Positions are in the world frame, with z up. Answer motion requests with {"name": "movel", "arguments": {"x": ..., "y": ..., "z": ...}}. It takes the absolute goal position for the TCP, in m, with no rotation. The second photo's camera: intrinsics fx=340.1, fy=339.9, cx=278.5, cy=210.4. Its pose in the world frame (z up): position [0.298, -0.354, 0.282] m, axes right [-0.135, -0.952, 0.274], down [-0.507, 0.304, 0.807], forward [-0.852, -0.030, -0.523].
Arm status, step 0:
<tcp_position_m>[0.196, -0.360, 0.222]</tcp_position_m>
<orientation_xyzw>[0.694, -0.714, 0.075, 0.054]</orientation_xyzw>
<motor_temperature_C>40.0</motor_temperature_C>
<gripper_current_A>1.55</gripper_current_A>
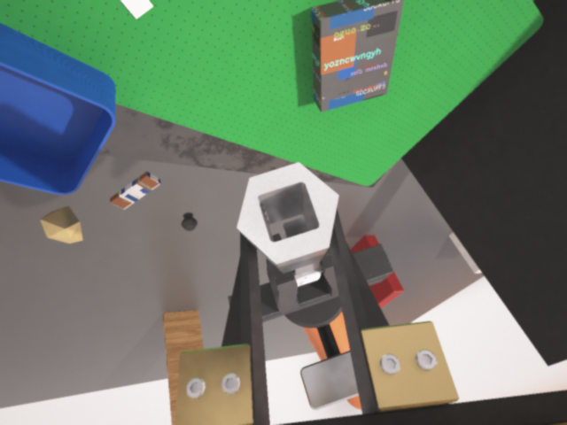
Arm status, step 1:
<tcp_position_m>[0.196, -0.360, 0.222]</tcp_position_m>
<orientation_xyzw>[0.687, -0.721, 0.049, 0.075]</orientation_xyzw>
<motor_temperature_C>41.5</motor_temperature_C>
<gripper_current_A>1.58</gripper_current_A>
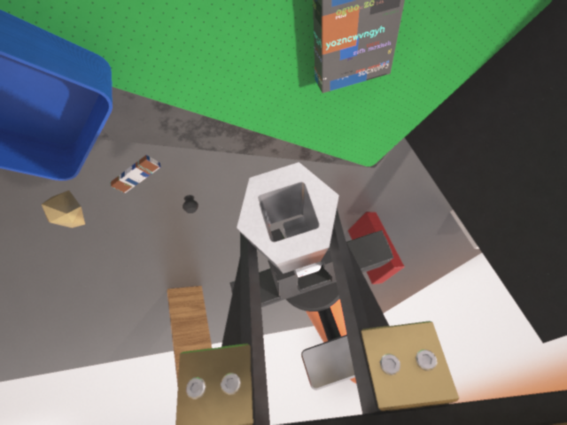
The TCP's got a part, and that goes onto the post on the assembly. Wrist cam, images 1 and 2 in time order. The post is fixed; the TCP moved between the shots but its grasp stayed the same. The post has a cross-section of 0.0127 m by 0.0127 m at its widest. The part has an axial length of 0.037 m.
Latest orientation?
[0.687, -0.721, 0.049, 0.075]

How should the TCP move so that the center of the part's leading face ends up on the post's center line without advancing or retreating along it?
{"name": "movel", "arguments": {"x": 0.196, "y": -0.365, "z": 0.222}}

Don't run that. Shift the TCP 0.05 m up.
{"name": "movel", "arguments": {"x": 0.196, "y": -0.360, "z": 0.272}}
